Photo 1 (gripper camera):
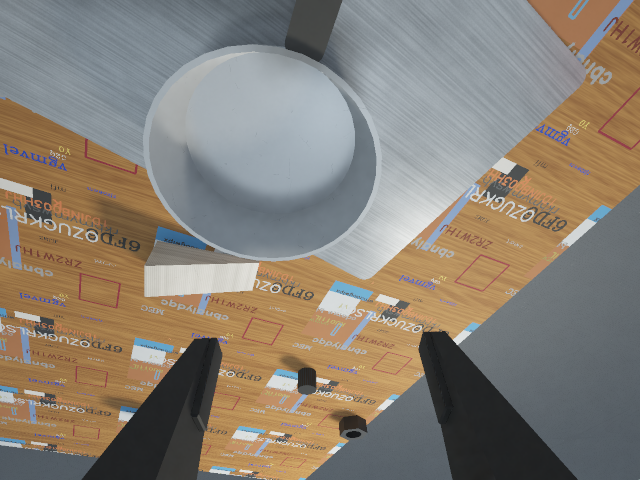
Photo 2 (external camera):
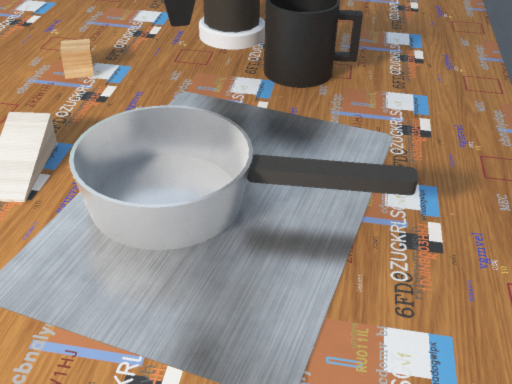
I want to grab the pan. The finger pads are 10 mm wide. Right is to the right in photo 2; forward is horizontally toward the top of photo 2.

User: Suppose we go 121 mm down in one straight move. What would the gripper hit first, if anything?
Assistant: Nothing
